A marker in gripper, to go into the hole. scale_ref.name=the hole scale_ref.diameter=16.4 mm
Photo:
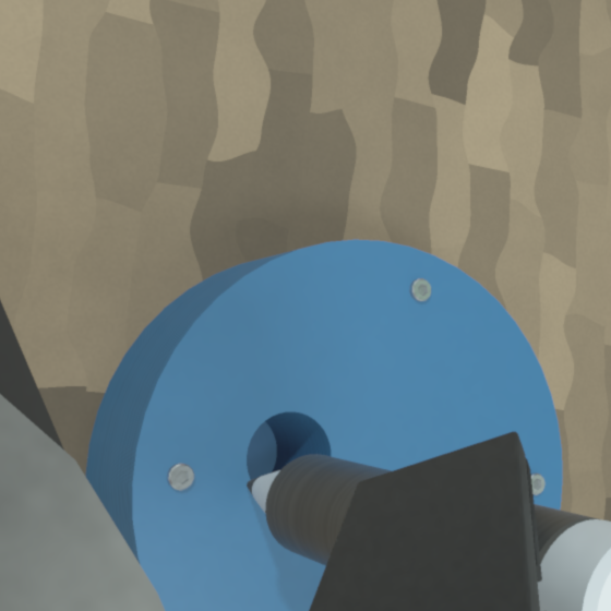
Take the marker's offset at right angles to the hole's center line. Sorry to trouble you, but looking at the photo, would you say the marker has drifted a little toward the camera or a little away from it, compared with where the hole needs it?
toward

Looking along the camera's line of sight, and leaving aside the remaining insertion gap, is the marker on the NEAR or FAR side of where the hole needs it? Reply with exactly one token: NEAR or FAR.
NEAR

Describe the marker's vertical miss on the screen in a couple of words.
Too far down

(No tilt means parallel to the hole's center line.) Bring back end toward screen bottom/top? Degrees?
Toward screen top, 4°

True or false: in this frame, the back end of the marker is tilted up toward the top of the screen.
False

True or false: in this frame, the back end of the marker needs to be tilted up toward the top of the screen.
True
